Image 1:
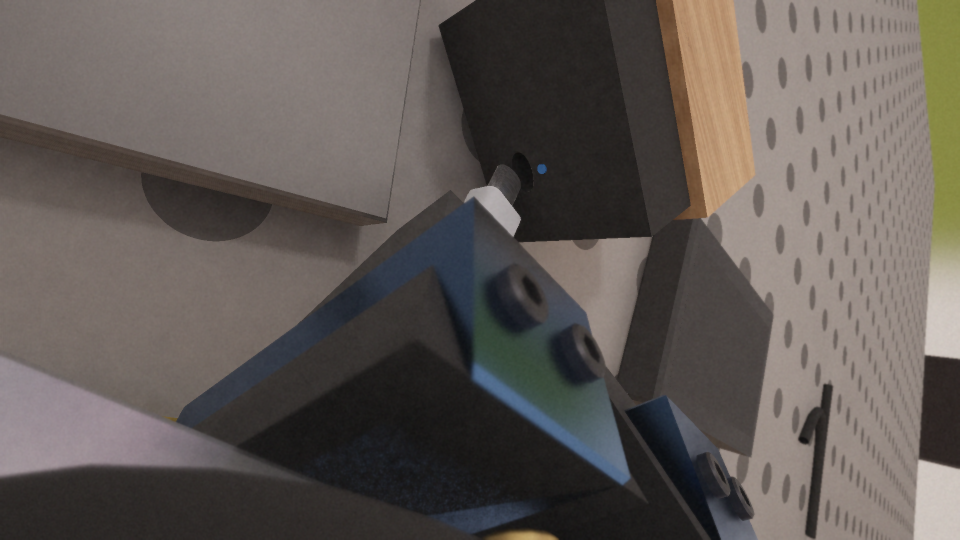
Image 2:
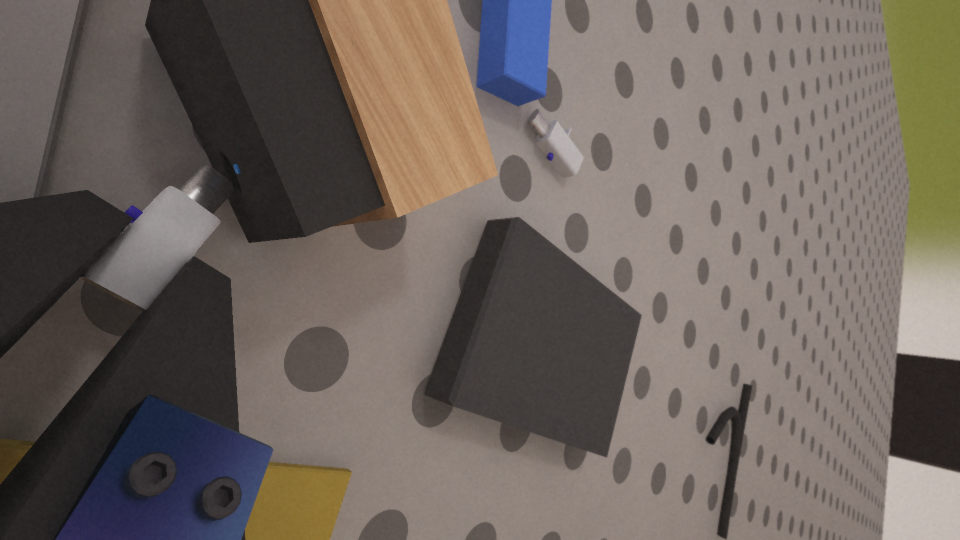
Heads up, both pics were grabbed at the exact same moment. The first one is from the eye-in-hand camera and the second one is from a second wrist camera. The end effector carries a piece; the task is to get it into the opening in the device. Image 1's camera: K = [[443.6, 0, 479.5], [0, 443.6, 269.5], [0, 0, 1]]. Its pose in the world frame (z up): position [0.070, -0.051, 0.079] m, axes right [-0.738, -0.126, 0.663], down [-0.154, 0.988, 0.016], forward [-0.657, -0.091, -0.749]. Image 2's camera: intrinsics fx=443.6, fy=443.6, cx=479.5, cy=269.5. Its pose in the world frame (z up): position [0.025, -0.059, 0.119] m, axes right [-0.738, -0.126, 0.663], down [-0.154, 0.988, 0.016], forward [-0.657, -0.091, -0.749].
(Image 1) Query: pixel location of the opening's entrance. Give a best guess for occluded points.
(521, 173)

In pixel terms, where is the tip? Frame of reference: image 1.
(509, 176)

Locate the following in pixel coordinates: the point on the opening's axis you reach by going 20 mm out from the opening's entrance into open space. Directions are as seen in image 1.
(452, 203)

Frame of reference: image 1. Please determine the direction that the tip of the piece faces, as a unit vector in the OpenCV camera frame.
[0.38, -0.81, 0.45]

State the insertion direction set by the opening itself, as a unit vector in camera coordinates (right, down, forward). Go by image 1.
[0.69, -0.41, 0.60]

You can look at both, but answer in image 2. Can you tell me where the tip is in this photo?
(219, 176)

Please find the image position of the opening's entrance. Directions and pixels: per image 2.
(230, 173)

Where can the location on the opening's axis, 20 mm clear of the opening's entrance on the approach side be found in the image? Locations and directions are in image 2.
(119, 203)

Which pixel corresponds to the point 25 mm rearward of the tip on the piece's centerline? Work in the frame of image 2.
(132, 272)

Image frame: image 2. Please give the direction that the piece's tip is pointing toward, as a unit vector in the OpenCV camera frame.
[0.38, -0.81, 0.45]

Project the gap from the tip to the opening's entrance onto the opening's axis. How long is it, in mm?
2 mm

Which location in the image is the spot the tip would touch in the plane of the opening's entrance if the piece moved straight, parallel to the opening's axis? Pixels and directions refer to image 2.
(228, 174)

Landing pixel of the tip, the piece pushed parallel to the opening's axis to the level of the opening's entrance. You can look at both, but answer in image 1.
(515, 174)

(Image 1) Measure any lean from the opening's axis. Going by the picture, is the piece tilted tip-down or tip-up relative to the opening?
tip-up

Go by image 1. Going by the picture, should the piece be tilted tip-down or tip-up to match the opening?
tip-down

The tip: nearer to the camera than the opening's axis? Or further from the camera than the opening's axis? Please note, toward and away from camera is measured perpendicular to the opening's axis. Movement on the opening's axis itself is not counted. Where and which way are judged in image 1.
further

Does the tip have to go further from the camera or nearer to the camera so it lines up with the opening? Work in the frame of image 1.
nearer

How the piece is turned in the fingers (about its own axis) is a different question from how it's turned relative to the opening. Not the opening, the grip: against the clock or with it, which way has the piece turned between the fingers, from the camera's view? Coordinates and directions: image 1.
with

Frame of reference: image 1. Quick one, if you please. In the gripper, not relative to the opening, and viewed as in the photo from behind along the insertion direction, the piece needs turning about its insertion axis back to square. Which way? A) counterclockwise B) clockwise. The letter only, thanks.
A
